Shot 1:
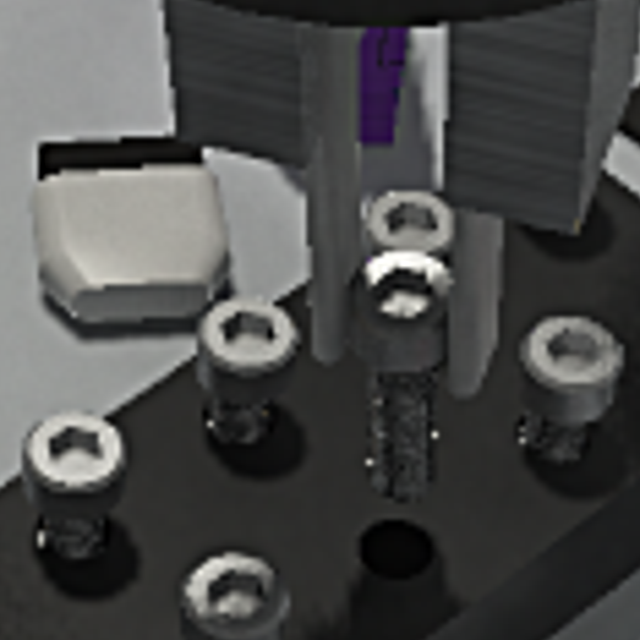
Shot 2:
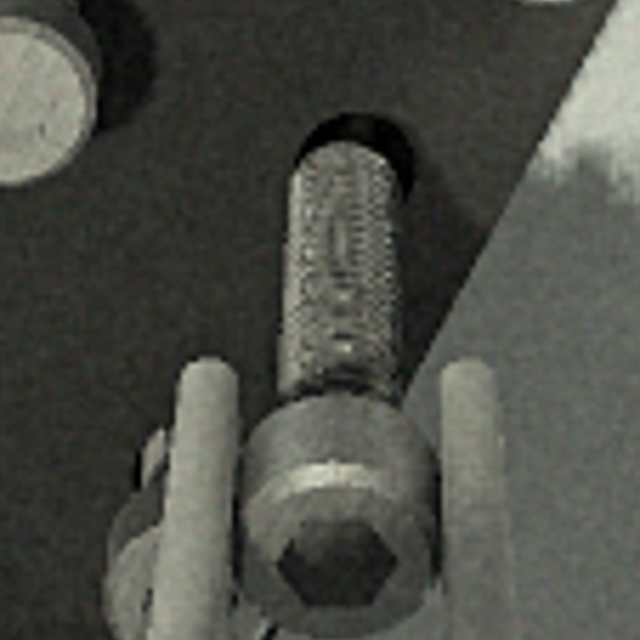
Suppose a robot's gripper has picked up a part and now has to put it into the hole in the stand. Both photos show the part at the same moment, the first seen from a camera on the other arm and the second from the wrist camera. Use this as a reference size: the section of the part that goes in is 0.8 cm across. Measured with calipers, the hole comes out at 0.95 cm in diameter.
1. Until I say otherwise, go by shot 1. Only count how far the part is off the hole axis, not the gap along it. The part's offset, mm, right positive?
-0.7 mm

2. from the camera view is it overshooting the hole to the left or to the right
to the left

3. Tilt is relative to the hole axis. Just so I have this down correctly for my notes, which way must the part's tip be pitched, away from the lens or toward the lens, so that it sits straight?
Toward

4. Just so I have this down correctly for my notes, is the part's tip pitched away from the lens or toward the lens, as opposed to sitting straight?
Away

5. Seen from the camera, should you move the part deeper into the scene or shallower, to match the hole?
Shallower

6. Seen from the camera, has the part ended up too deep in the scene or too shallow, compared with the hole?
Too deep
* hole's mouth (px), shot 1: [395, 549]
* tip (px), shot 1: [402, 477]
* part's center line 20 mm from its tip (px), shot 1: [402, 381]
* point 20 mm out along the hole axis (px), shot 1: [414, 445]
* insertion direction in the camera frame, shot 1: [-0.02, 0.53, 0.85]
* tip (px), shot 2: [344, 187]
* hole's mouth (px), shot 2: [355, 170]
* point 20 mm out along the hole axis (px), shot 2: [372, 300]
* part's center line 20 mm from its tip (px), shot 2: [340, 366]
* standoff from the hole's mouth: 9.7 mm
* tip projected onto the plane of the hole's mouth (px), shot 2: [337, 130]
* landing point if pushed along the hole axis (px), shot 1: [393, 526]
